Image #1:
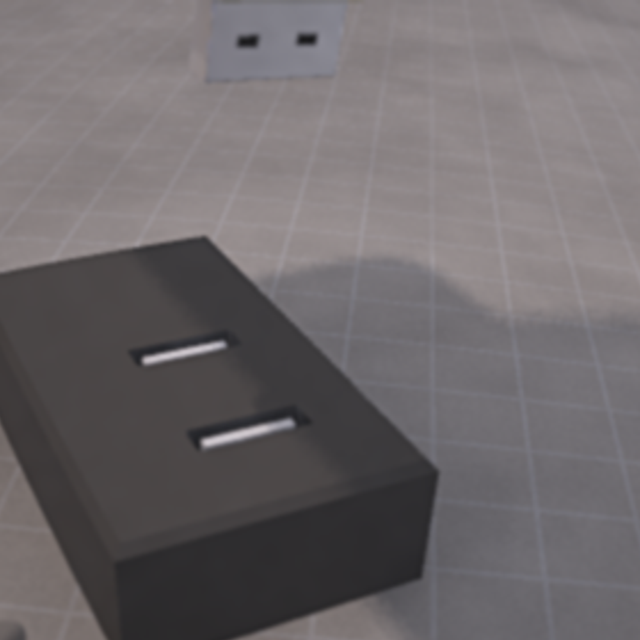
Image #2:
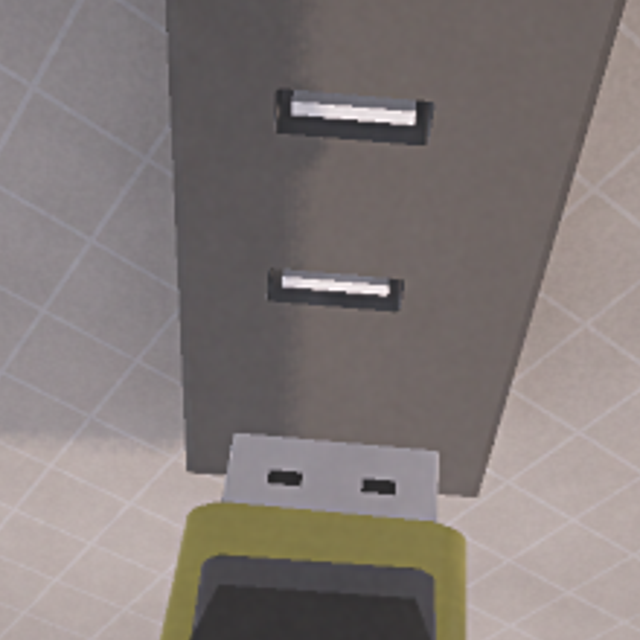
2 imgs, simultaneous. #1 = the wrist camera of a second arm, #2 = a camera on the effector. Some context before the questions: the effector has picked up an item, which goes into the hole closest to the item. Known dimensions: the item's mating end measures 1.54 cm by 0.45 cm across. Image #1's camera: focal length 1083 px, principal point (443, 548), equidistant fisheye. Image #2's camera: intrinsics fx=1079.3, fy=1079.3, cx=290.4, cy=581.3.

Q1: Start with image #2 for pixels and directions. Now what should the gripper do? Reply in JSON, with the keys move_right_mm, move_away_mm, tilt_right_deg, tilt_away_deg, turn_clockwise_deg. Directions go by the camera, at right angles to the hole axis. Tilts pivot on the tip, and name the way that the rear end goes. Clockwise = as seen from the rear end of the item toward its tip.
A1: {"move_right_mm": -0.4, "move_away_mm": -0.7, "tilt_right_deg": 2, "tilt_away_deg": 3, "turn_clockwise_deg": 2}
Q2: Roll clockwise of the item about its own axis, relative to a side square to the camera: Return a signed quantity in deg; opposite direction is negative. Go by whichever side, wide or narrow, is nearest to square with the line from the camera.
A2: -1
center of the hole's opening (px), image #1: (249, 427)
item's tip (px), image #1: (262, 73)
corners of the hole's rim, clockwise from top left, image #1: (183, 431), (296, 404), (313, 423), (198, 451)
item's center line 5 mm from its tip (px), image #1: (269, 29)
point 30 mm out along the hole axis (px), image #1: (259, 204)
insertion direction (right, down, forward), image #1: [-0.13, 0.76, 0.63]
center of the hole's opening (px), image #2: (353, 117)
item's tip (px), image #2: (334, 460)
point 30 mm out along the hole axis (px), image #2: (339, 320)
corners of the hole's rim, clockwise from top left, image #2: (275, 88), (435, 101), (428, 146), (273, 133)
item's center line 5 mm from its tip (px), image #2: (329, 509)
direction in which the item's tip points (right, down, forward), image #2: [0.10, -0.78, 0.62]
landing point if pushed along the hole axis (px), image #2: (356, 124)
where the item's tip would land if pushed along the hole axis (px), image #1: (244, 425)
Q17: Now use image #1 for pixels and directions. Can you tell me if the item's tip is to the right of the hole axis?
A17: no
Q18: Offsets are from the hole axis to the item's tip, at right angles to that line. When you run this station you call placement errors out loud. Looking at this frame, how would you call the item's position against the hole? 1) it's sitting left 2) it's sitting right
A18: 1
